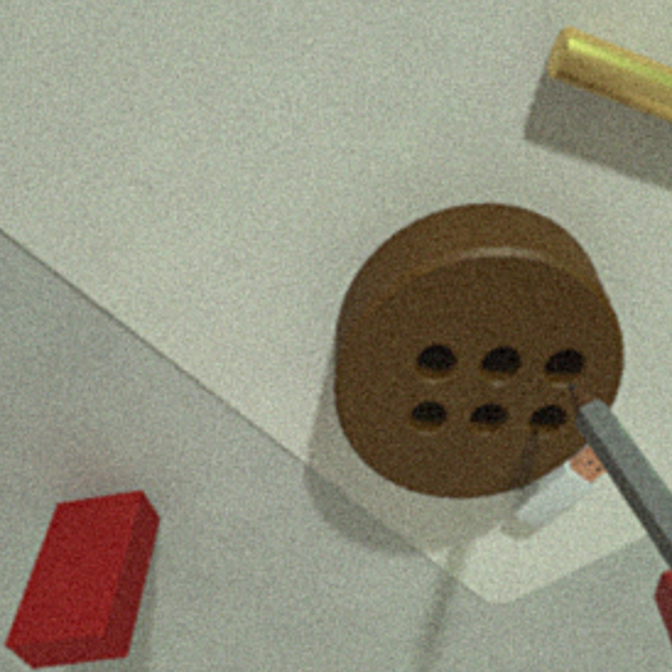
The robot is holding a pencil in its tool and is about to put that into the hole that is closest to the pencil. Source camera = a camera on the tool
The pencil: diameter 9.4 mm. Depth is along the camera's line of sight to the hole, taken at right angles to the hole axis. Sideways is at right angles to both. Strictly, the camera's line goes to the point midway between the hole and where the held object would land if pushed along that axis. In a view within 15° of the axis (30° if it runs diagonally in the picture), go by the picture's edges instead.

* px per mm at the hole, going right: 3.8
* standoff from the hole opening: 7.5 mm
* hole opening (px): [564, 368]
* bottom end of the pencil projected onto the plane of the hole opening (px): [564, 368]
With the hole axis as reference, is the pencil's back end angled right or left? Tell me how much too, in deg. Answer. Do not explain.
10 degrees right
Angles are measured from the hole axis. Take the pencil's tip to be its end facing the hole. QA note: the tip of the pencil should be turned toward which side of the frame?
Right
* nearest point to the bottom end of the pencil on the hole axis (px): [569, 384]
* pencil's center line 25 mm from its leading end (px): [608, 440]
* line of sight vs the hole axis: 37 degrees
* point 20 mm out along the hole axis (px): [579, 412]
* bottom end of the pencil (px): [570, 384]
